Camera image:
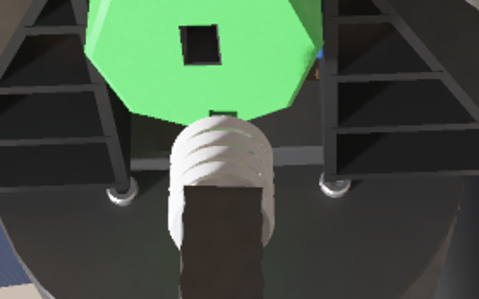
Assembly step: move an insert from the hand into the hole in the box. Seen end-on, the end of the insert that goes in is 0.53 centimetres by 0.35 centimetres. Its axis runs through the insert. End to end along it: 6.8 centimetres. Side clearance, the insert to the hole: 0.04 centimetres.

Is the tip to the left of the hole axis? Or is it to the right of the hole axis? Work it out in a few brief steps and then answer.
Tip at (222, 125), hole at (200, 45)
Gap along the axis ≈ 9.2 mm
Pushed straight in, it lands at (223, 71)
Its miss has a component of 22.7 px to the right
Scale that way ≈ 8.21 px/mm
Offset = 22.7 / 8.21 = 2.8 mm
Answer: Right
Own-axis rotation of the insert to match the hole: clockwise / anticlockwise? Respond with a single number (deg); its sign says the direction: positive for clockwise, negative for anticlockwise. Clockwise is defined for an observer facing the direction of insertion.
-6
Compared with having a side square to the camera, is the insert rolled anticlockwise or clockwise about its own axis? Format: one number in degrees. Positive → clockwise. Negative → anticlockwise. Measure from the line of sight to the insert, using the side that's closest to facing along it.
+1
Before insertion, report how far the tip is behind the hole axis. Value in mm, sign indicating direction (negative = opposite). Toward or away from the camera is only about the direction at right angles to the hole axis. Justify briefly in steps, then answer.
Tip at (222, 125), hole at (200, 45)
Gap along the axis ≈ 9.2 mm
Pushed straight in, it lands at (223, 71)
Its miss has a component of 25.3 px away from the viewer
Scale that way ≈ 6.11 px/mm
Offset = 25.3 / 6.11 = 4.1 mm
Answer: +4.1
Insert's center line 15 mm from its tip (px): (221, 222)
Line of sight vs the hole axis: 42°
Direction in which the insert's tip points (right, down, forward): [-0.04, -0.80, 0.60]
